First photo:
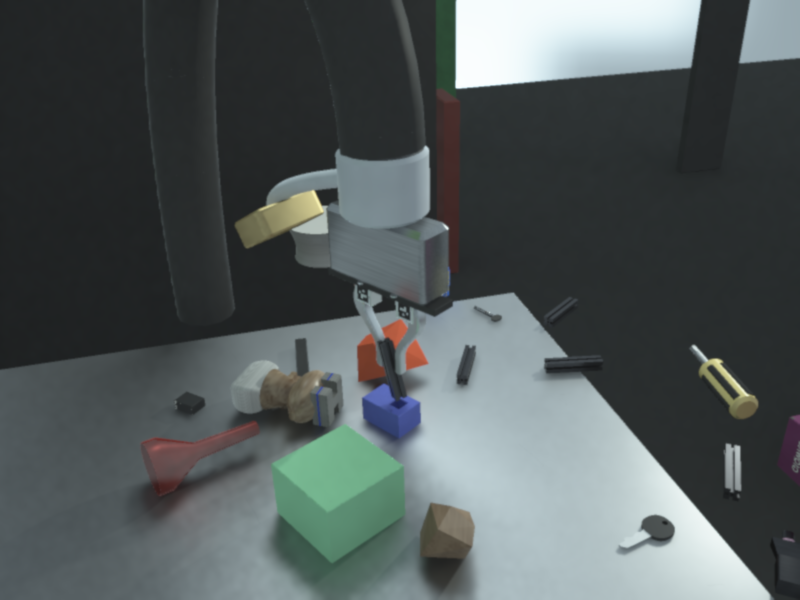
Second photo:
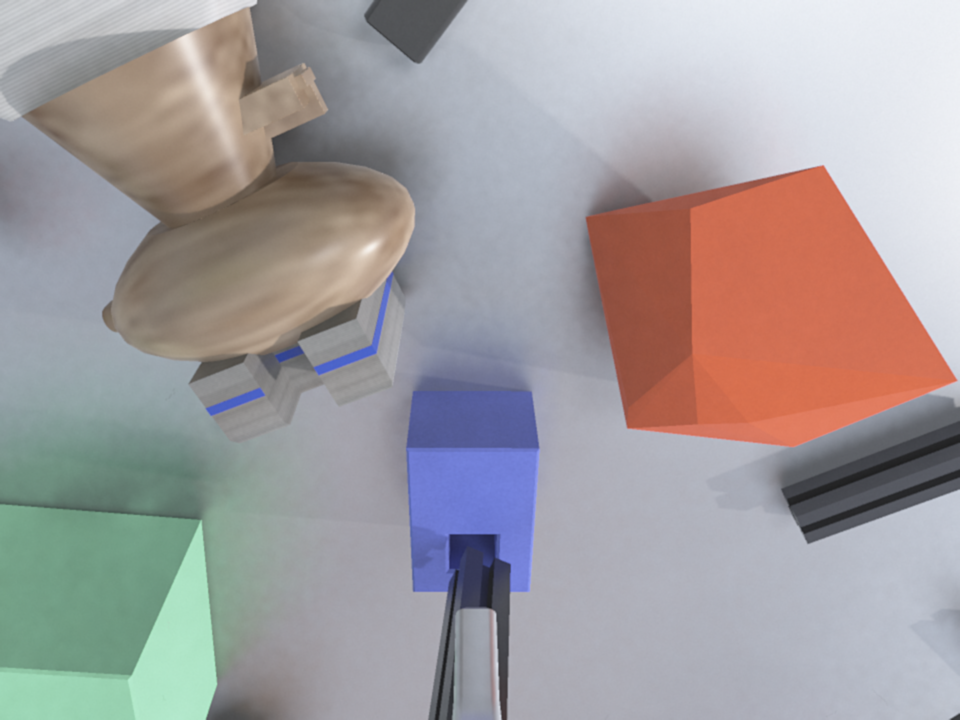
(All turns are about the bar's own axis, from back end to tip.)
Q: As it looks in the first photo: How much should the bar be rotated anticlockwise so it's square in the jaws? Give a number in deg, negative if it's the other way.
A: 23
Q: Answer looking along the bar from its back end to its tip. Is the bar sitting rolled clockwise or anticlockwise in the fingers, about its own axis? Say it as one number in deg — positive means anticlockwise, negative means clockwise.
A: -23
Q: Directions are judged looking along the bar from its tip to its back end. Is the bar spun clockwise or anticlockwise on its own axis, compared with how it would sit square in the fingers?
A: Anticlockwise
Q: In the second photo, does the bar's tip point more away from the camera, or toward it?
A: Away
